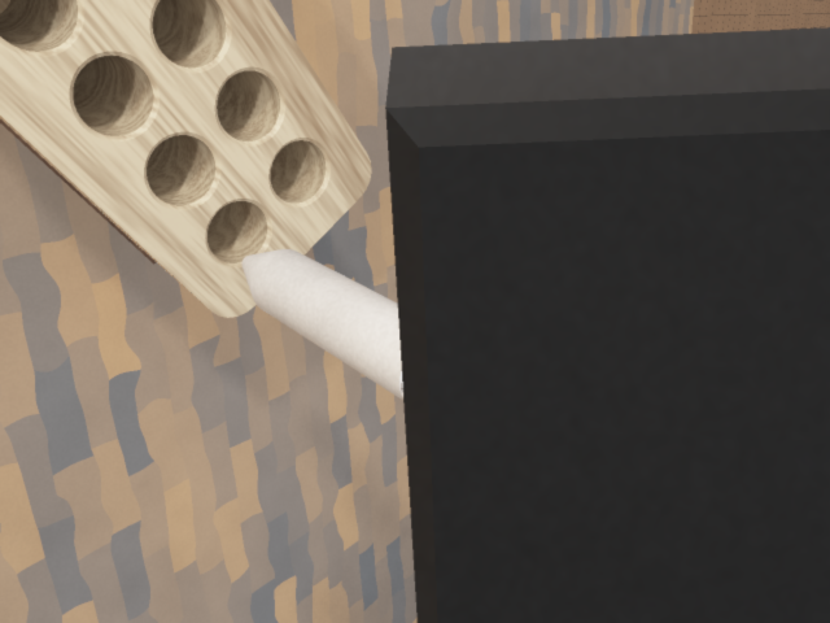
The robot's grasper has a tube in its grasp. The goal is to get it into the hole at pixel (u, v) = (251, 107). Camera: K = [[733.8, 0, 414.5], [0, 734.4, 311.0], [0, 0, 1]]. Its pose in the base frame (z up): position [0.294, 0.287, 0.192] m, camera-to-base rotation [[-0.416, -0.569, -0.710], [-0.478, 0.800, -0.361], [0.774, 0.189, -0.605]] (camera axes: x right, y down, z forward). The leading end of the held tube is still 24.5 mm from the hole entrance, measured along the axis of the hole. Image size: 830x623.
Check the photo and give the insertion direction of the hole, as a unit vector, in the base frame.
[0.00, -0.26, -0.97]
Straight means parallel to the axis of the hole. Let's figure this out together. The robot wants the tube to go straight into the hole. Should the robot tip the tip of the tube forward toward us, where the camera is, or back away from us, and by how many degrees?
Back away from us, 2 degrees.
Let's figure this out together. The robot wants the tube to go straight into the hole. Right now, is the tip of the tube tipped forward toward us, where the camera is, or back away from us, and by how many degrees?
Forward toward us, 2 degrees.
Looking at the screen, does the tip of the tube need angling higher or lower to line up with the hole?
Higher
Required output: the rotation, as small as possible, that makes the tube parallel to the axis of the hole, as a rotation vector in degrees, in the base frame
[-4, 1, 0]
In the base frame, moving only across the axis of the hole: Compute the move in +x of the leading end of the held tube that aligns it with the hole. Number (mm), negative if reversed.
11
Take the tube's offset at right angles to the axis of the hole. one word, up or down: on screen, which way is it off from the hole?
down
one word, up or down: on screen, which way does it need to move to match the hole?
up
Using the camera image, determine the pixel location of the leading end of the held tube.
[248, 262]
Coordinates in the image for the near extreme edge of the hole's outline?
[223, 88]
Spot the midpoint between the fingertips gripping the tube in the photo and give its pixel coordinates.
[490, 406]
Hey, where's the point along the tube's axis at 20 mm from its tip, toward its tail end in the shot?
[305, 295]
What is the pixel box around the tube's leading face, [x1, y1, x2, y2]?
[241, 255, 255, 270]
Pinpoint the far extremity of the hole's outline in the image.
[277, 124]
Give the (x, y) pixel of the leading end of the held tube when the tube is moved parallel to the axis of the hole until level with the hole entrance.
[197, 225]
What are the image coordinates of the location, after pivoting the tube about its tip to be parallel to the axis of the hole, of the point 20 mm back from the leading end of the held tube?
[300, 300]
